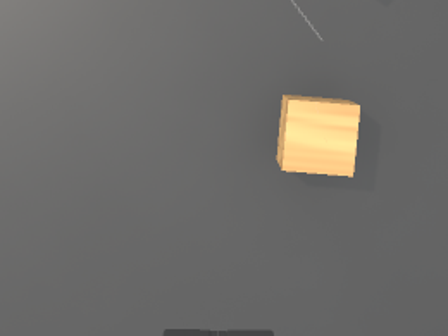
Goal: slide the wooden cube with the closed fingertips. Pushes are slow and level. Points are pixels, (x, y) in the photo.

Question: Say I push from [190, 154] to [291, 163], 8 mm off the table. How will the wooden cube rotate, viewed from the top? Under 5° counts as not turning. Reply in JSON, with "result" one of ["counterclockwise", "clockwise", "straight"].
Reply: {"result": "counterclockwise"}
